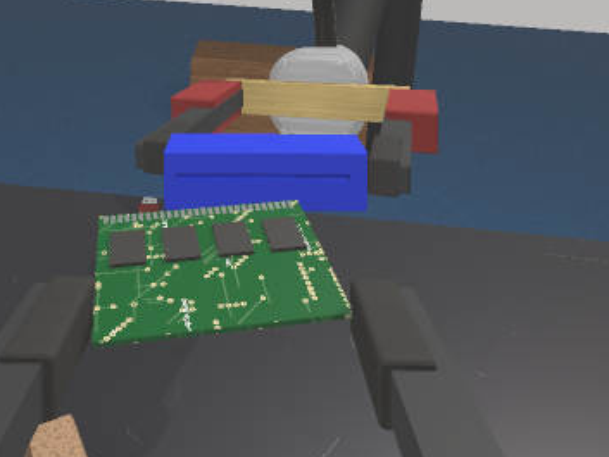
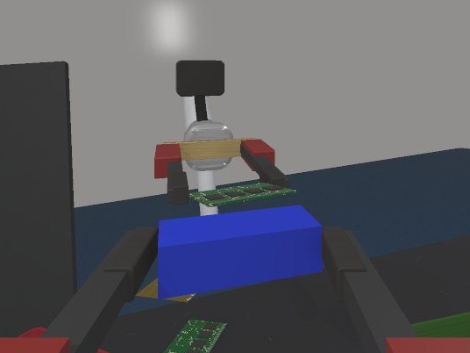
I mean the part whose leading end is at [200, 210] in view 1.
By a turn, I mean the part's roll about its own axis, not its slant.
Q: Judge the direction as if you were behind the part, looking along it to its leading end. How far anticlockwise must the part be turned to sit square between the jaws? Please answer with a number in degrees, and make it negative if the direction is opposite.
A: +1
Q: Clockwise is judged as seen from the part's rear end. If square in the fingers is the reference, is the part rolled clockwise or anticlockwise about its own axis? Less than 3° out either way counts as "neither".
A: neither
